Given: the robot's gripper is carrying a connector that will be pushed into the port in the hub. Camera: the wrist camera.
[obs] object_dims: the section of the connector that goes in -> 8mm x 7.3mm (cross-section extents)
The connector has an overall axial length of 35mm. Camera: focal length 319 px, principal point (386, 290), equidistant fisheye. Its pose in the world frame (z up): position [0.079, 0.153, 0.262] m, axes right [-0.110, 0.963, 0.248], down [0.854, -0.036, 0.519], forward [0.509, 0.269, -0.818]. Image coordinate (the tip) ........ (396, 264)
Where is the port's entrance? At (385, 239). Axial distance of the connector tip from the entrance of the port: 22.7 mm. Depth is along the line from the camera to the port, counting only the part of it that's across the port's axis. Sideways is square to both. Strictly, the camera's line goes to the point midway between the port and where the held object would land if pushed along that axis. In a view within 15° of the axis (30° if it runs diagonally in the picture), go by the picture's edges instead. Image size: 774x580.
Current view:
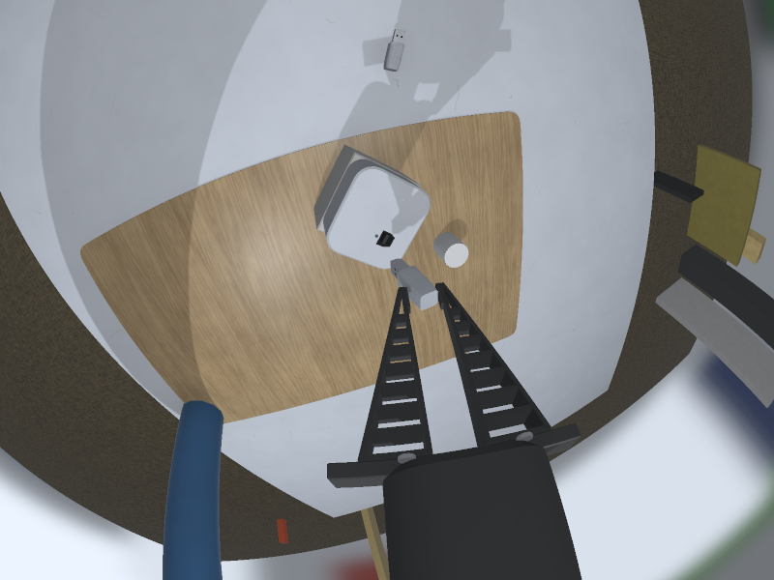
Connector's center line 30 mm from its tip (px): (424, 294)
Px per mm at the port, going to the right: 1.6
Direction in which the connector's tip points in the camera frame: [-0.45, -0.56, 0.69]
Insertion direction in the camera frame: [-0.25, -0.52, 0.82]
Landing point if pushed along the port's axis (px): (386, 248)
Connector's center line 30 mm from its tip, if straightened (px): (412, 292)
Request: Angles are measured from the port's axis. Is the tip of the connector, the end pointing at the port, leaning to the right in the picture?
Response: No
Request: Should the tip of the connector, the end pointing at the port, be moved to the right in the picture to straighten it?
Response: Yes
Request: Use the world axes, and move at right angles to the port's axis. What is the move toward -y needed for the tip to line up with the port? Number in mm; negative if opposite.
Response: 0.8
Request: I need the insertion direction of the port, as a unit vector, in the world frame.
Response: [0.00, 0.00, -1.00]
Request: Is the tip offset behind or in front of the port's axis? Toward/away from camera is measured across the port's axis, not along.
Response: Behind
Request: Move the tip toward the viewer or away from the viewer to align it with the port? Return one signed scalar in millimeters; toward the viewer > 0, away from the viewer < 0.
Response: 5.1
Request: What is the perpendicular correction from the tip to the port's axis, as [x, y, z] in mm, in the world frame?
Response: [-5.6, -0.8, 0.0]
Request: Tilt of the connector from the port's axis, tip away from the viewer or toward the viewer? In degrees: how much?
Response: Toward, 11 degrees
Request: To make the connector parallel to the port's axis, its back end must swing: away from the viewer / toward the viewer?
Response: Toward
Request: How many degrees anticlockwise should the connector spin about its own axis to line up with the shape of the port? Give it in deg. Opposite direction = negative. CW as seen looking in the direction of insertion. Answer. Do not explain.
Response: -35
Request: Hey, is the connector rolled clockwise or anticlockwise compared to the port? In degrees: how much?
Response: Anticlockwise, 35 degrees
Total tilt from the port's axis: 14 degrees
